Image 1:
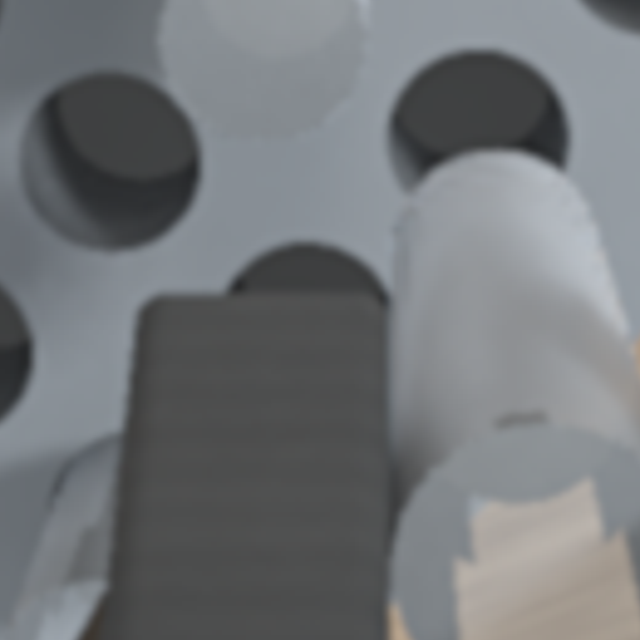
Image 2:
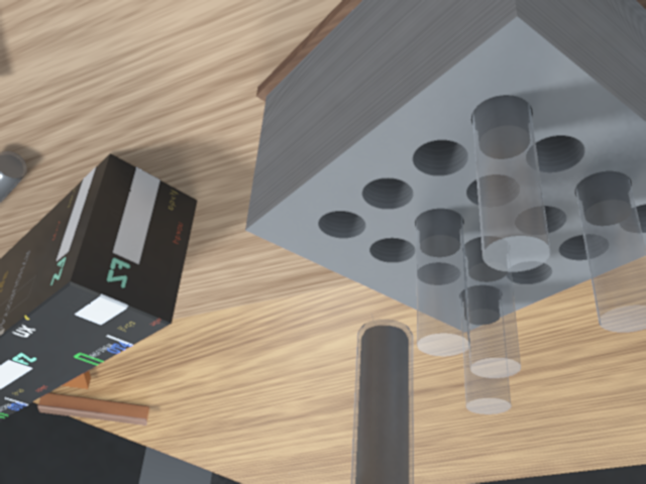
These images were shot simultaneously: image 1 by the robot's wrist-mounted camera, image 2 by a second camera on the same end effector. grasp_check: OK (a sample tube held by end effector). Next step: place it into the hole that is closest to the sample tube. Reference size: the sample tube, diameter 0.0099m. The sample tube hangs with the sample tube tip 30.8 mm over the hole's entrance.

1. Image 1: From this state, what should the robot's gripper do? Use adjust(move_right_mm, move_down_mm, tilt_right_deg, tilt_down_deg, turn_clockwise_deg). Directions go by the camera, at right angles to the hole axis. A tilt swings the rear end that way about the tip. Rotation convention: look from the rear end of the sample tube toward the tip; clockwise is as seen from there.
adjust(0.0, 0.0, 0, 0, 0)
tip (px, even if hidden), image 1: (494, 250)
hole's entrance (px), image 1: (478, 139)
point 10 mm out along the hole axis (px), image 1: (483, 171)
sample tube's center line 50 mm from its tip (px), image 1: (540, 553)
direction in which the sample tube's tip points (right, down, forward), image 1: [0.00, -0.21, 0.98]
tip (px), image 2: (385, 330)
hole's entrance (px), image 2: (387, 194)
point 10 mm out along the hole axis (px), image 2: (386, 234)
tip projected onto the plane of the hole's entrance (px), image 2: (387, 193)
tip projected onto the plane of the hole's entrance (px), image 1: (478, 140)
